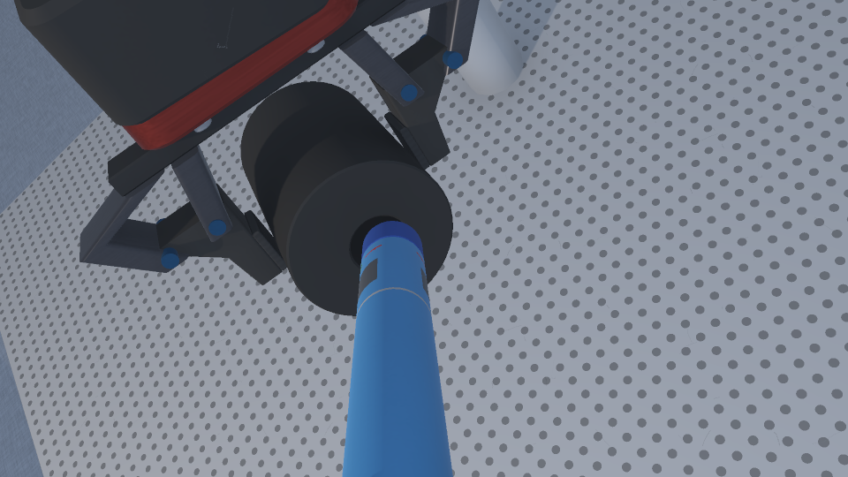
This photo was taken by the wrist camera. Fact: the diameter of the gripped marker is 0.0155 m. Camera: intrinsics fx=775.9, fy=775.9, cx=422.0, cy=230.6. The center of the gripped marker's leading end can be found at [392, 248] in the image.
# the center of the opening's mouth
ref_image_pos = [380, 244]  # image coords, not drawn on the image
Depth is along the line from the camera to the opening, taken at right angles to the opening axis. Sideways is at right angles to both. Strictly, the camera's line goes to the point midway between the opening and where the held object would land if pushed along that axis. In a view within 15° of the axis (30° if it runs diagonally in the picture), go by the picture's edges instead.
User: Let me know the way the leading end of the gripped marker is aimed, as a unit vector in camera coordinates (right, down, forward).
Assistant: [-0.04, -0.31, 0.95]

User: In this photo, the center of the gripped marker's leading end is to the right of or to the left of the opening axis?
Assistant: right

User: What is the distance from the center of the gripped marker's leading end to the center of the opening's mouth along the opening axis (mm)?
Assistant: 9.5

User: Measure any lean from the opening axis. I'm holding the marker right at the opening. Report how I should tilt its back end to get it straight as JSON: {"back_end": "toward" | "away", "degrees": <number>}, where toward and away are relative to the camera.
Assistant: {"back_end": "away", "degrees": 18.2}

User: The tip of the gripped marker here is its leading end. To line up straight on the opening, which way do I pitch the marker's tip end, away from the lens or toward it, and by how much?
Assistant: Toward the lens, 18.2°

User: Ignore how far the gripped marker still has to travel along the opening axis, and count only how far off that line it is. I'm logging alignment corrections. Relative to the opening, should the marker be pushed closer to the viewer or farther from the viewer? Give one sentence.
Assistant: It should be pushed farther from the viewer.

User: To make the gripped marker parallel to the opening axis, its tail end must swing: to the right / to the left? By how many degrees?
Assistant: 10.8° right

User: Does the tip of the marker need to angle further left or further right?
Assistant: Further left

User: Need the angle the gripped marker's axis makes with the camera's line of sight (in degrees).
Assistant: 19.3

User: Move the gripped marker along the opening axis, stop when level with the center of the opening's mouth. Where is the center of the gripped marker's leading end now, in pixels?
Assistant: [380, 231]

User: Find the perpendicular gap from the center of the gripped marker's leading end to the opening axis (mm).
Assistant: 3.9
